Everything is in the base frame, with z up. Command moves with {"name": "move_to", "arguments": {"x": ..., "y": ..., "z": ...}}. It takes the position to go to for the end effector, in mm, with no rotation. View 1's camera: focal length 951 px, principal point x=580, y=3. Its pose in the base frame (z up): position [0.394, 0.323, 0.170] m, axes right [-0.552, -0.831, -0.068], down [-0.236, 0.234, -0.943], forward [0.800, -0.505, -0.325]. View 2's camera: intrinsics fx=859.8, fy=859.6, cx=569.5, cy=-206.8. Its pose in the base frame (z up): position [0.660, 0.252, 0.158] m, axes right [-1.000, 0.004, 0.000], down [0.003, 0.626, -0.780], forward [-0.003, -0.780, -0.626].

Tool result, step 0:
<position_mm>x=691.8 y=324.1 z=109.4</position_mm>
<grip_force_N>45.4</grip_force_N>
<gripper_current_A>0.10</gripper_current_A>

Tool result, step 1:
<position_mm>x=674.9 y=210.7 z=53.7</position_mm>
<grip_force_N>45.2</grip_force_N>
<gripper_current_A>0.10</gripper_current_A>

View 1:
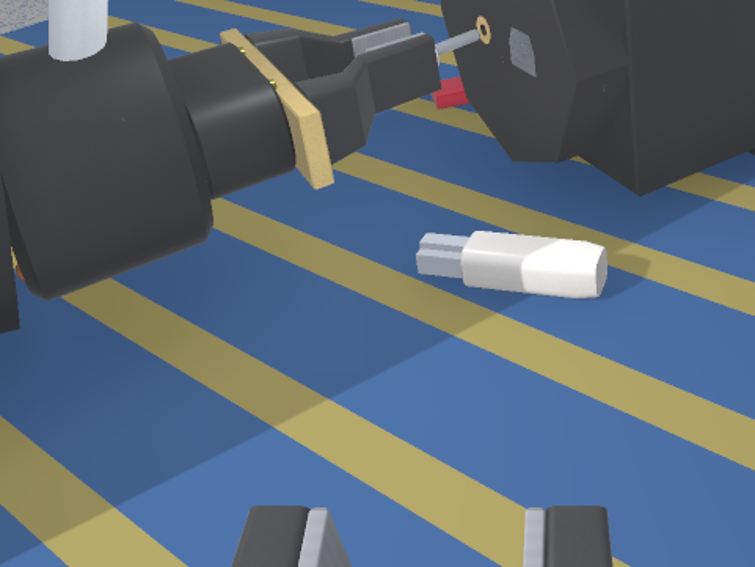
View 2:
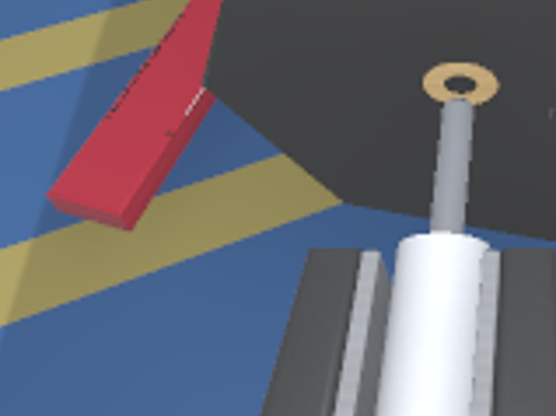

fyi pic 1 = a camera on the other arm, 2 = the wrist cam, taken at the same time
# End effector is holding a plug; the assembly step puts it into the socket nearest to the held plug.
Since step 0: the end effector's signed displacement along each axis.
x=-16.9 y=-113.4 z=-55.7
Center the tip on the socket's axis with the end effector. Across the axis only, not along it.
{"name": "move_to", "arguments": {"x": 674.8, "y": 210.7, "z": 54.6}}
